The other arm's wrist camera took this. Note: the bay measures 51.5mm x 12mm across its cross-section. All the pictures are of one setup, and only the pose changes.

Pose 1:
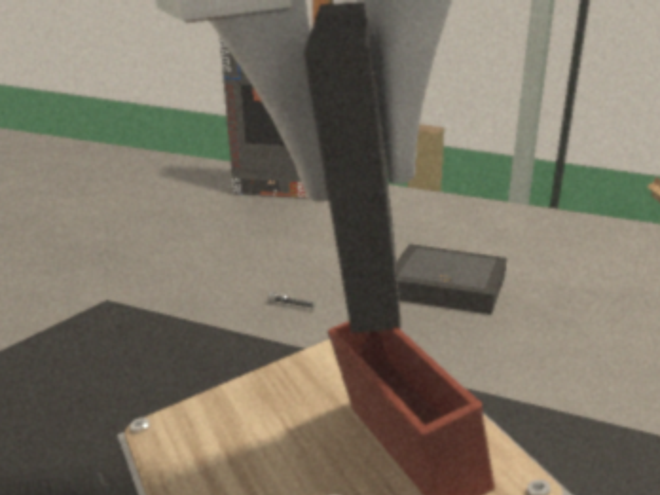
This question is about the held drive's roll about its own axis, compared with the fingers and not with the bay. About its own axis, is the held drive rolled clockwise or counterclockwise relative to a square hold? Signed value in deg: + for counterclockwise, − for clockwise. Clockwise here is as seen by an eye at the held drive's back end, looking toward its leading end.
-24
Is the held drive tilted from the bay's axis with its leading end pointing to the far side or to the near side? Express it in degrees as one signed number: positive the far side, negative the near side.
-2
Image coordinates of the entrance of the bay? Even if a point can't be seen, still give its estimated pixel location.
(397,363)

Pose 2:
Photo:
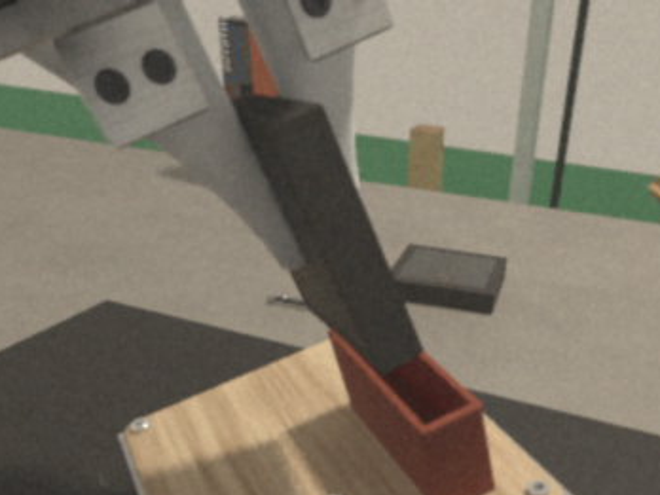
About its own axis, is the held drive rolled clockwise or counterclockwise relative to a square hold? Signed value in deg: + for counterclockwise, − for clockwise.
0
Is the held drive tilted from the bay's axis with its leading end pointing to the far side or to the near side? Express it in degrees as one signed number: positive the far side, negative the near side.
-6
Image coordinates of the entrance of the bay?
(397,363)
